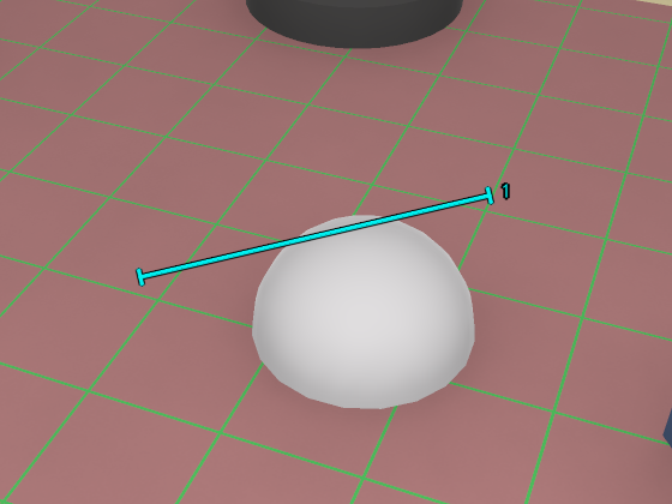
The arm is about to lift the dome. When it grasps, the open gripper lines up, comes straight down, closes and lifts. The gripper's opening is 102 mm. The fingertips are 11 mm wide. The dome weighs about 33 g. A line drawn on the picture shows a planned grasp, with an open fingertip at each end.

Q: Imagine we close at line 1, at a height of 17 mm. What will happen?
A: It slips out as the fingers close.
